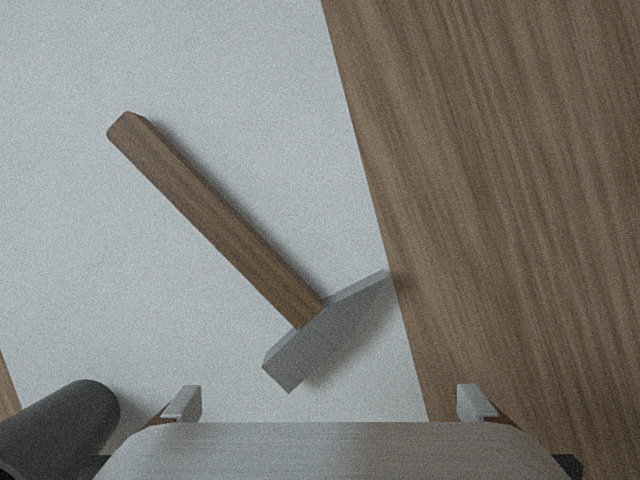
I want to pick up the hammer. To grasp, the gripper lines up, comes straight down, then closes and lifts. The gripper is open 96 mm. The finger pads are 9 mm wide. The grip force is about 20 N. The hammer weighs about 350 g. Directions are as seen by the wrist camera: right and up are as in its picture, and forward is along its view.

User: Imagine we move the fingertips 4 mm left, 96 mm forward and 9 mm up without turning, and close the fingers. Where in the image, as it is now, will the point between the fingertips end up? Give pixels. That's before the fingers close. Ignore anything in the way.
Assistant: (318, 326)

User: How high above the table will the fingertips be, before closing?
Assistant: 18 mm

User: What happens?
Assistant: It's held firmly, and lifts cleanly.
